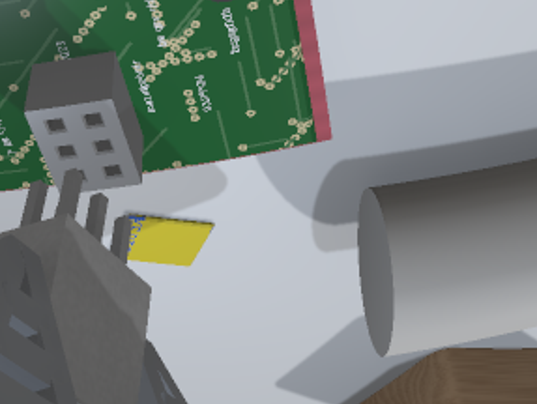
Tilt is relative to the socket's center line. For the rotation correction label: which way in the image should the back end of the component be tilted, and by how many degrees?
Right, 4.0°

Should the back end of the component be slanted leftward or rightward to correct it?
It should be slanted rightward.

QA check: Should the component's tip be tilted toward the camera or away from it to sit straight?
The tip should be tilted 3.3° away from the camera.

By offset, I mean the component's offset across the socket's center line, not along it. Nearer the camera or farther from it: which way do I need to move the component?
Farther from it.

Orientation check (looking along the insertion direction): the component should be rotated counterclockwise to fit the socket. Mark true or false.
False
